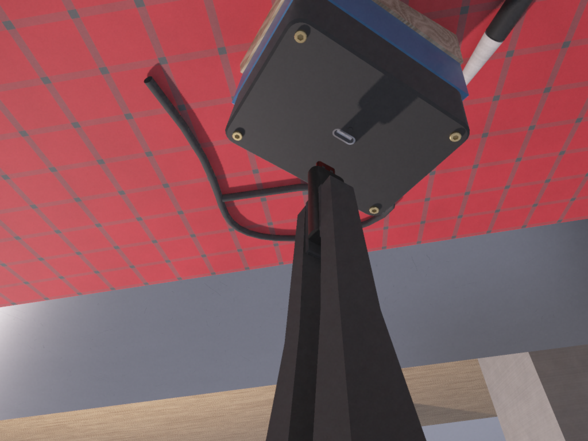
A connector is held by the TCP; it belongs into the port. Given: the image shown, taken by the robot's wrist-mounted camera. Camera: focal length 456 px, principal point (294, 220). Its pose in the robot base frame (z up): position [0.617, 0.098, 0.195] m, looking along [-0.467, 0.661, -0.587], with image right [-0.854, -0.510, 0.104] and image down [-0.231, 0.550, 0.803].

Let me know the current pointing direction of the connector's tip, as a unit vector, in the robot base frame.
[-0.22, 0.13, -0.97]
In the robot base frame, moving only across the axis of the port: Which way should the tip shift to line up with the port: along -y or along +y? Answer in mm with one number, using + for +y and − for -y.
-12
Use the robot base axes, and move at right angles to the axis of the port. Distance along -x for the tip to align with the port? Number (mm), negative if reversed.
0
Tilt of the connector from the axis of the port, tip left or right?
left
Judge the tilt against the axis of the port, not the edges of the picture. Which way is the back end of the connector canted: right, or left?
It's canted right.
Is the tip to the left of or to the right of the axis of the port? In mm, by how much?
left, 6 mm
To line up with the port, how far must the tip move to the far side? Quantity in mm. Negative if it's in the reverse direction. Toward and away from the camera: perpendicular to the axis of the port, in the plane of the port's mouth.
-10
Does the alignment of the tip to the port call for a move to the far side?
no
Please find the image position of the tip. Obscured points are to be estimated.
(325, 166)
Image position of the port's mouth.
(343, 136)
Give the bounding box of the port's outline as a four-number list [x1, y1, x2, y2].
[334, 130, 353, 143]
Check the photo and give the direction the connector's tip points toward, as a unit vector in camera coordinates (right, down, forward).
[0.02, -0.66, 0.75]
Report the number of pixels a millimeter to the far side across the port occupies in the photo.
2.2
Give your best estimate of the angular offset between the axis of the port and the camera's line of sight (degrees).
36°
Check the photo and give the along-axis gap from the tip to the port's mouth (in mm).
6 mm
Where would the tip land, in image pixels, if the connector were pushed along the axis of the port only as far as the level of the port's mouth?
(326, 156)
